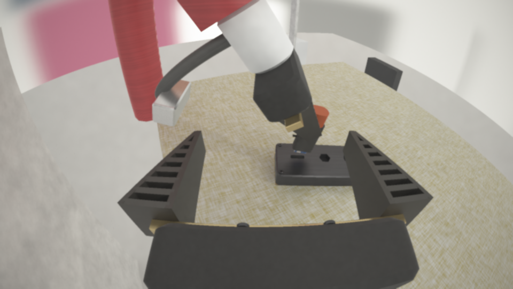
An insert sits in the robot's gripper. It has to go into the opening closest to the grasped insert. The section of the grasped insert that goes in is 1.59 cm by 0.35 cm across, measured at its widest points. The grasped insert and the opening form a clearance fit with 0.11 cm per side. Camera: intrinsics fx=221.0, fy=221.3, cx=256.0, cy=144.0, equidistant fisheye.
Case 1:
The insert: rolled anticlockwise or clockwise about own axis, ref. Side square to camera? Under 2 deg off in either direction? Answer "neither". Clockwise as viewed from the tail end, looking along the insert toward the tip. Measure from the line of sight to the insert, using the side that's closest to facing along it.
anticlockwise
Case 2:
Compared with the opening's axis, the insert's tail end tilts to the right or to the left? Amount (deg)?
10 deg right
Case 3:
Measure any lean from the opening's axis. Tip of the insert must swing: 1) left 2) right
2
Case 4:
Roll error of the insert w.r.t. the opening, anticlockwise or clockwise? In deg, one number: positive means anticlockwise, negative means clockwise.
0
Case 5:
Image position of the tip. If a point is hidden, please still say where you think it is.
[299, 151]
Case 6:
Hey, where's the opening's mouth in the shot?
[297, 156]
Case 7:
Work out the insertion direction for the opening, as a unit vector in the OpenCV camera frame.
[-0.02, 0.70, 0.71]
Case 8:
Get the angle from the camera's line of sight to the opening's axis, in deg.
43
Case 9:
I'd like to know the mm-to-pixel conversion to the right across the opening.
0.8
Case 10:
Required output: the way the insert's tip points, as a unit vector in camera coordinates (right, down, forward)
[-0.18, 0.66, 0.73]
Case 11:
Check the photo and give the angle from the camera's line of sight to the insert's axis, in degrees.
45
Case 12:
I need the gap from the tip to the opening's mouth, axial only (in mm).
9.0
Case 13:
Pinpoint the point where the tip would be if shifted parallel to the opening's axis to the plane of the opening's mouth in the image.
[298, 156]
